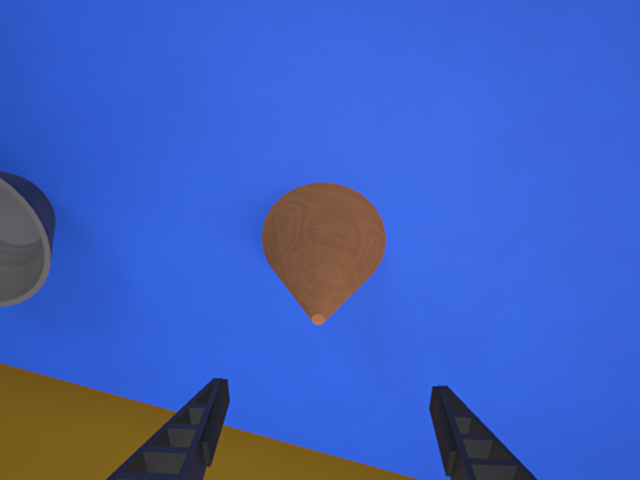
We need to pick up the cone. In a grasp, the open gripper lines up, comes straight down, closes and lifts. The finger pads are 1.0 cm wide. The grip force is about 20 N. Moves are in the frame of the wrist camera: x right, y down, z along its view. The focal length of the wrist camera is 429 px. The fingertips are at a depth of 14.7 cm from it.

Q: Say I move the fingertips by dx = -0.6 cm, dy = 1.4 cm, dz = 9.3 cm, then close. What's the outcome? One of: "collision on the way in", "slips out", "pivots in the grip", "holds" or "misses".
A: misses
